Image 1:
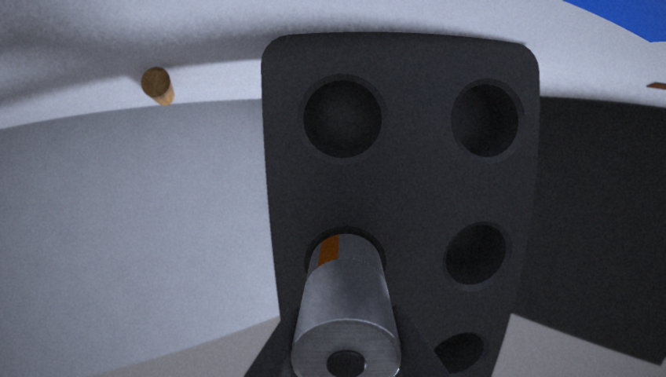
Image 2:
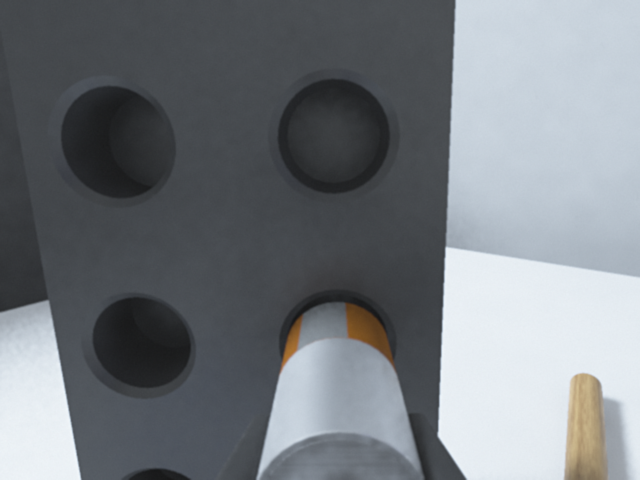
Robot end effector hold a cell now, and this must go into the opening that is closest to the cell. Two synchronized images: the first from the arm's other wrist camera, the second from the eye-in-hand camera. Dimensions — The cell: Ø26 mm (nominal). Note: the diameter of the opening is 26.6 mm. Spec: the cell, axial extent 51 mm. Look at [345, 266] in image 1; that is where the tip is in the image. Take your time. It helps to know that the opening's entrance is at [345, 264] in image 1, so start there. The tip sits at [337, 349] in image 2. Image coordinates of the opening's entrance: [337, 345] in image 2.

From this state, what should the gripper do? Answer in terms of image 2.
It's lined up and straight, so slide it straight in.

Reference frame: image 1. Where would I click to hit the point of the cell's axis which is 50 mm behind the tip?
[346, 362]

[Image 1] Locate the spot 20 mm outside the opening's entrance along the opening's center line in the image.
[345, 293]

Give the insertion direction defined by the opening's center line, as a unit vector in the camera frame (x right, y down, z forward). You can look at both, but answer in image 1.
[0.03, -0.23, 0.97]

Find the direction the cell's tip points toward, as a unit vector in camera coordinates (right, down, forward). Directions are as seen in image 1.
[0.03, -0.23, 0.97]

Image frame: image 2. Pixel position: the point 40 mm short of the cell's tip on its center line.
[339, 460]

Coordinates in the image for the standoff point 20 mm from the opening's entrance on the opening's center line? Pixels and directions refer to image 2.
[338, 387]

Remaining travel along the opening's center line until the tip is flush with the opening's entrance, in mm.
1.9 mm

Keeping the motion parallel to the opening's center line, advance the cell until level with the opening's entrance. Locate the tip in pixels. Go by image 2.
[337, 346]

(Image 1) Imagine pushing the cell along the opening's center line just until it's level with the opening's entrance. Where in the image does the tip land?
[345, 263]
